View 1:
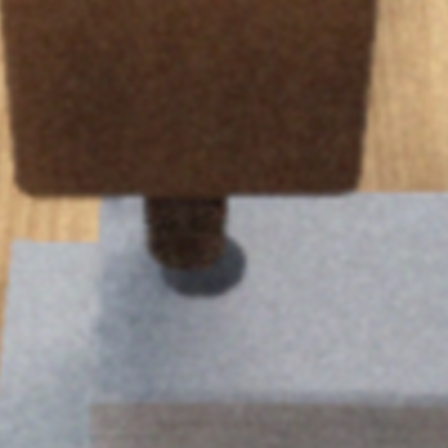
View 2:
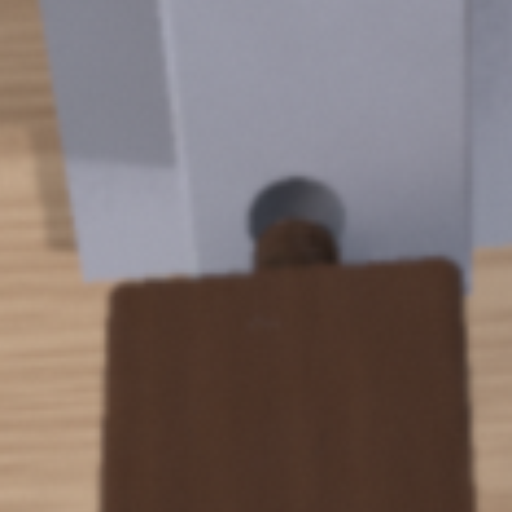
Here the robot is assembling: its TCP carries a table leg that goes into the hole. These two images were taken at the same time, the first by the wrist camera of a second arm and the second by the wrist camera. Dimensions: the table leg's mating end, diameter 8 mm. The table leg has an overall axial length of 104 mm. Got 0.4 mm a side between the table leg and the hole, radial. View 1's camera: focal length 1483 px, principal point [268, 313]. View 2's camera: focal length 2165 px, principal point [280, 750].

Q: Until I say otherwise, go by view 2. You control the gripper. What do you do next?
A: Tilt the table leg's tail end 3° right, pivoting on its leading end. Move the table leg 1.5 mm closer to the camera. Then slide it straight in.

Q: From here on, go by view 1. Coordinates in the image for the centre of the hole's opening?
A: [201, 262]

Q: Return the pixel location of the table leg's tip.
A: [185, 242]

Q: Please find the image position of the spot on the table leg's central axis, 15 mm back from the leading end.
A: [186, 130]

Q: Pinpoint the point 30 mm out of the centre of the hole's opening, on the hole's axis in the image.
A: [205, 37]

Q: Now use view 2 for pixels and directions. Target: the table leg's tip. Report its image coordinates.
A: [296, 254]

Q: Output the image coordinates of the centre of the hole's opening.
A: [296, 220]

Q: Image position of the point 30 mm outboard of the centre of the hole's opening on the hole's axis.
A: [318, 443]

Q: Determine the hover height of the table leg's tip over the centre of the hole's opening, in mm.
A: 2.8

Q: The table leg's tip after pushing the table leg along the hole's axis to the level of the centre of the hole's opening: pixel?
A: [294, 235]

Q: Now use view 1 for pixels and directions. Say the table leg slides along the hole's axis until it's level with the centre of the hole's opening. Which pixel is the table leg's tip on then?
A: [185, 260]
